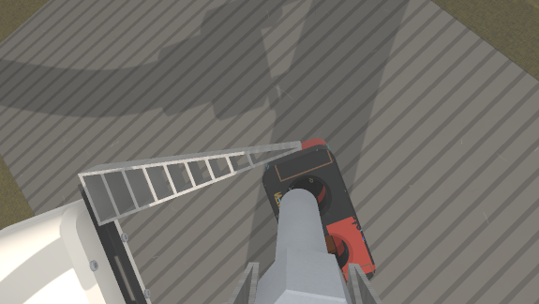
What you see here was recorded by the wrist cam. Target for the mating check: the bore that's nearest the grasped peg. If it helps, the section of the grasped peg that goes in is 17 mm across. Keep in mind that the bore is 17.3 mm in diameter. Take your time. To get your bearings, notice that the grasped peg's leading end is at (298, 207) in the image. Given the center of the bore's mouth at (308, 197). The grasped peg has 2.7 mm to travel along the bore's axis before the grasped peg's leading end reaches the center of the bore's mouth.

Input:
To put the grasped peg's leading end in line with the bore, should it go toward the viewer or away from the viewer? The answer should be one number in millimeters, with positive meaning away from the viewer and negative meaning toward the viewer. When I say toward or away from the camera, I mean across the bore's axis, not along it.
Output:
-3
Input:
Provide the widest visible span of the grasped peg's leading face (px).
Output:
38
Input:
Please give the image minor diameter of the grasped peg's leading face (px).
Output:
37
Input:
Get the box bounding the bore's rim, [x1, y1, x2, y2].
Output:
[289, 178, 327, 216]
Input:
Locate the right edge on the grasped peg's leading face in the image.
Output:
(317, 205)
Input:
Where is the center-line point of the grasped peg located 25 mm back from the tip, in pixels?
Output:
(299, 225)
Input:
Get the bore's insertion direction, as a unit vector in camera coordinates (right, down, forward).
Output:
[0.00, -0.05, 1.00]
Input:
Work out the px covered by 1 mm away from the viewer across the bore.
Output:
2.2
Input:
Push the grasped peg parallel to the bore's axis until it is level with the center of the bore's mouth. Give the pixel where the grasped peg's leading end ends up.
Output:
(298, 205)
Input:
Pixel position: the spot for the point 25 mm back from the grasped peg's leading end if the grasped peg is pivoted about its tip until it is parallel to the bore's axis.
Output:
(299, 225)
